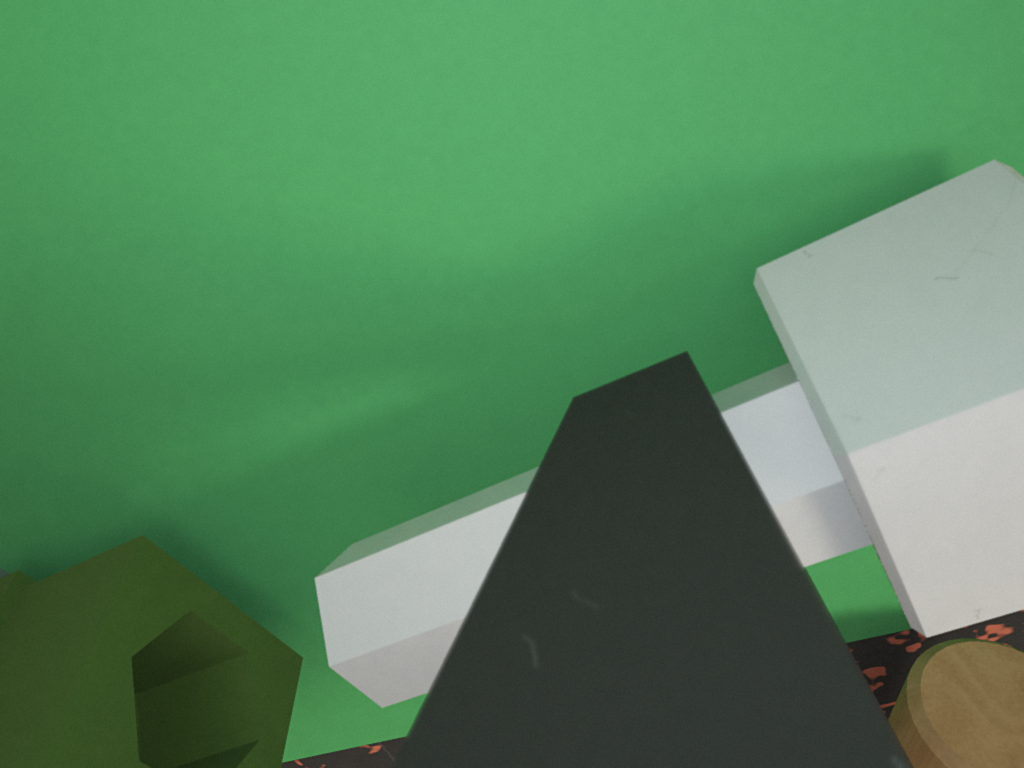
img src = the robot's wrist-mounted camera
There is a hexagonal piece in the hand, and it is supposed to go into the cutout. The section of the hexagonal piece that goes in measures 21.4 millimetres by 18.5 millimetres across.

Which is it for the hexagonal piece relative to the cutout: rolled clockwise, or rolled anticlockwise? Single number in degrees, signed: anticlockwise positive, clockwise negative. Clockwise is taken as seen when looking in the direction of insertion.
-1
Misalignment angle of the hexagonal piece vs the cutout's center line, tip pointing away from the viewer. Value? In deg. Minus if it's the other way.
1
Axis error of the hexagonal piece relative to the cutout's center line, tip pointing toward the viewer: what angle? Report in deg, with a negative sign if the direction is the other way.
-1
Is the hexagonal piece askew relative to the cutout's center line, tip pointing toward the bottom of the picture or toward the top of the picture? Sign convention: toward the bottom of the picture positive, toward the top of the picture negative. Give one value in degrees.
1
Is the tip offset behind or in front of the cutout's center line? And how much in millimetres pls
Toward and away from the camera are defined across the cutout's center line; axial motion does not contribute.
3 mm behind
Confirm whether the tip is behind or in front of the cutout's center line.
Behind
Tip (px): (366, 622)
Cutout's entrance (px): (199, 700)
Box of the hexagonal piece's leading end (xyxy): [316, 548, 410, 702]
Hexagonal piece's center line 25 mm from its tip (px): (534, 559)
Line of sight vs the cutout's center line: 47 degrees
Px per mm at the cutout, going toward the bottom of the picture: 7.6
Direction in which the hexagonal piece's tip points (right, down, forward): [-0.87, 0.40, 0.30]
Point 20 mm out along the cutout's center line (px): (318, 658)
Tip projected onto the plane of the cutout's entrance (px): (210, 679)
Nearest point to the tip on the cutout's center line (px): (359, 644)
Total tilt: 1 degree
